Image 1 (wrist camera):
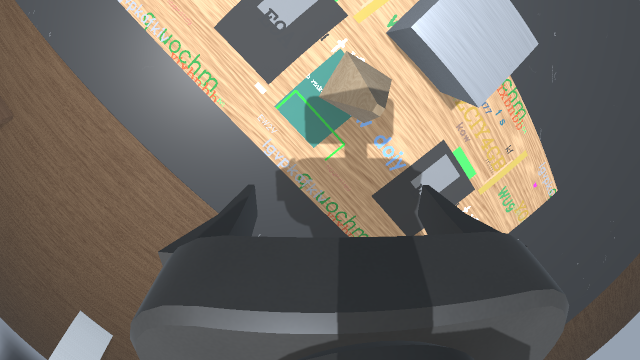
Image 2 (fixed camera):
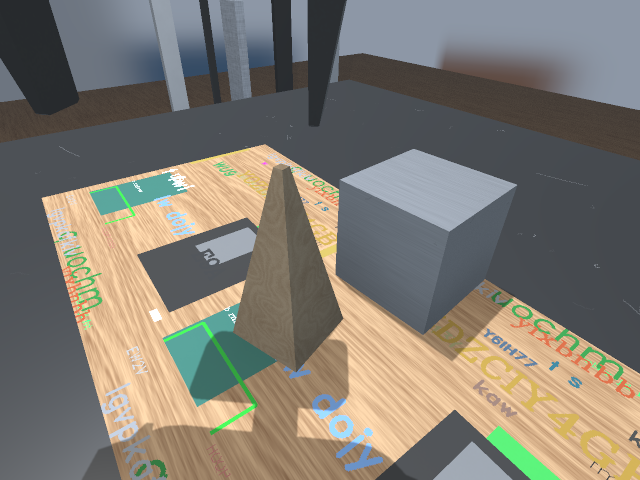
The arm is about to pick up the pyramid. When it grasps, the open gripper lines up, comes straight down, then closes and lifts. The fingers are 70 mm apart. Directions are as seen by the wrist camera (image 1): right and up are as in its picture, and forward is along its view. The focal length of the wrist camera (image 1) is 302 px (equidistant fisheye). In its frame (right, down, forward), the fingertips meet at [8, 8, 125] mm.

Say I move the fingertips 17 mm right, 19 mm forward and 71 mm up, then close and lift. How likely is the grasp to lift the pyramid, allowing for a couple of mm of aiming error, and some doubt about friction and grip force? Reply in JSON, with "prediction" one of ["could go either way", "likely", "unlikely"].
{"prediction": "unlikely"}

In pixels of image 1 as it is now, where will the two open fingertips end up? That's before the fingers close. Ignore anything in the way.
[301, 55] and [433, 62]

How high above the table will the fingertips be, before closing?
72 mm

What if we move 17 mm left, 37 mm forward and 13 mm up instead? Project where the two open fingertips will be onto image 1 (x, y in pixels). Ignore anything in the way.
[240, 171] and [368, 172]

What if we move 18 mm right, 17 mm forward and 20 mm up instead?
[301, 155] and [442, 157]

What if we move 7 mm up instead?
[256, 183] and [420, 183]

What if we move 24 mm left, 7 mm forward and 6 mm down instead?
[209, 210] and [363, 212]

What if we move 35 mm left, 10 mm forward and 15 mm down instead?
[191, 229] and [337, 232]

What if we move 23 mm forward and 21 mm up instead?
[266, 153] and [405, 155]

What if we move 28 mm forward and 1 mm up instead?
[267, 194] and [402, 194]

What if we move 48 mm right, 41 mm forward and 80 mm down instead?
[355, 327] and [461, 317]
